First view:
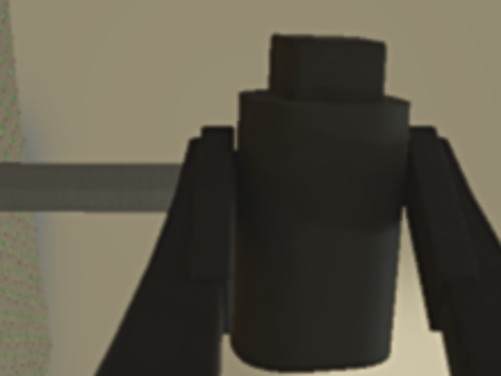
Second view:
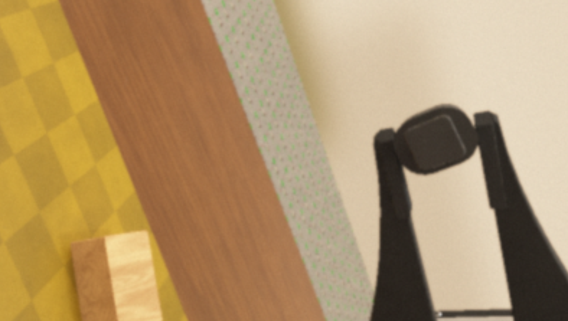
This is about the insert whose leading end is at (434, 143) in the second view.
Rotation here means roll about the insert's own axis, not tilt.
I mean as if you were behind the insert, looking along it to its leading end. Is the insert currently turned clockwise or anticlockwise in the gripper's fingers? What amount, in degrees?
14° clockwise
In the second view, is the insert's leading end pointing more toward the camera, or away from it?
toward
